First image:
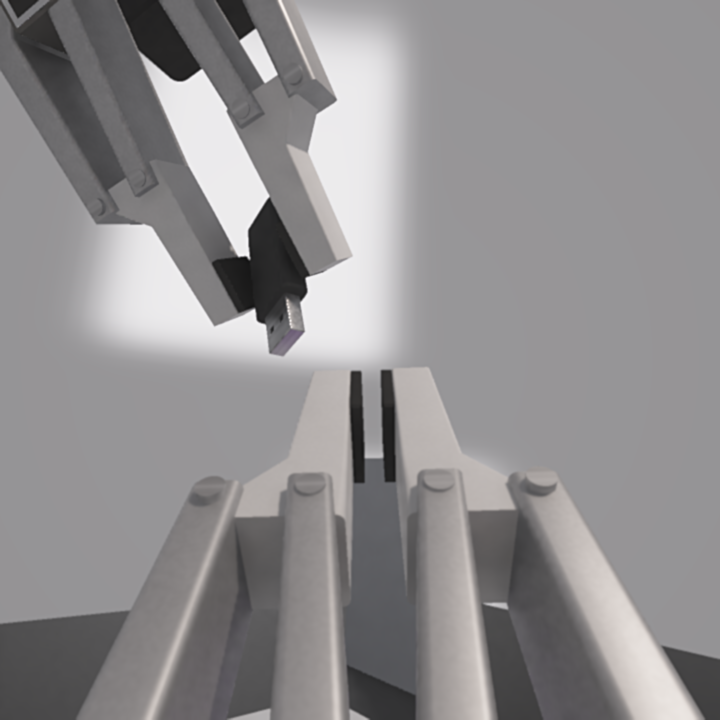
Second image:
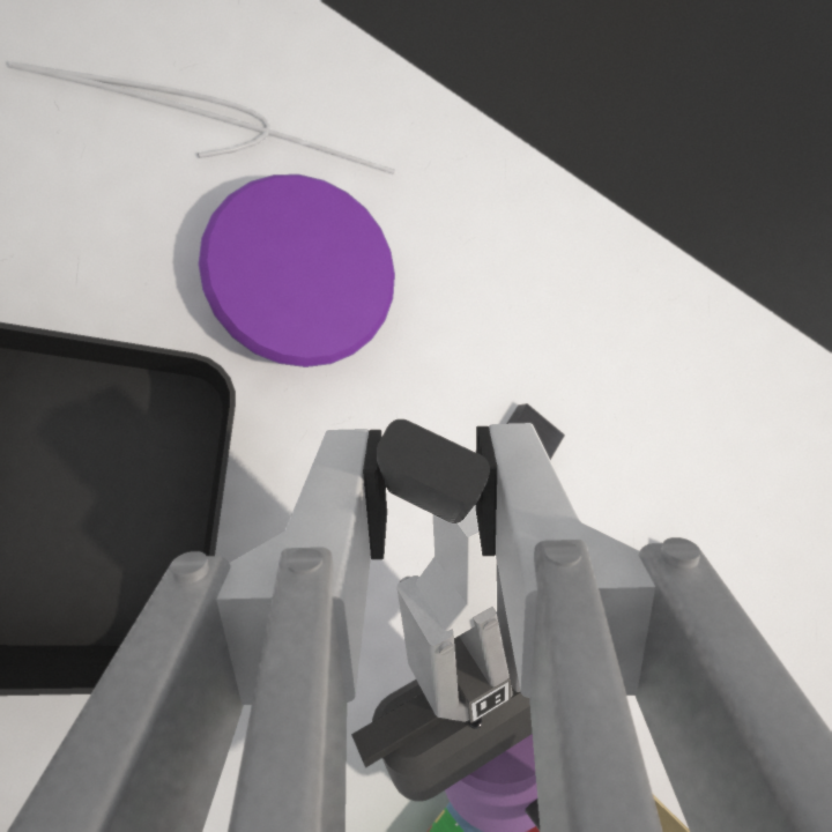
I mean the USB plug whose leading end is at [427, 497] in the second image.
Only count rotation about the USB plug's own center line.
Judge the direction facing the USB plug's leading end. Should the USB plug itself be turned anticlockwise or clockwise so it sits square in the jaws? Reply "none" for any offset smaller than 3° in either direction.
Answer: Clockwise
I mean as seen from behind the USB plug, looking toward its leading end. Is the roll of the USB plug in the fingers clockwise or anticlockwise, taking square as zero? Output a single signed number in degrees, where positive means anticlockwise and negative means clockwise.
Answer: -28
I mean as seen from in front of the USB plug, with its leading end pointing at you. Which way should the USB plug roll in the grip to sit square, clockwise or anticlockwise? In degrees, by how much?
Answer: 28° clockwise
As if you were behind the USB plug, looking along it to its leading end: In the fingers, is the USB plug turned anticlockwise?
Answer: No
